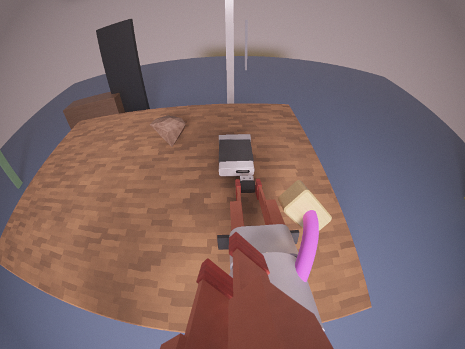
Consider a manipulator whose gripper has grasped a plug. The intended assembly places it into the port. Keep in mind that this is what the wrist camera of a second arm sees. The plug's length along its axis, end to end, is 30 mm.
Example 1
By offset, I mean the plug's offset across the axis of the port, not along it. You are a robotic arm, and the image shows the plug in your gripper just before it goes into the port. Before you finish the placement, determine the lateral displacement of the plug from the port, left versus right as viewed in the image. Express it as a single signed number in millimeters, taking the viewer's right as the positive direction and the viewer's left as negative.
+6 mm
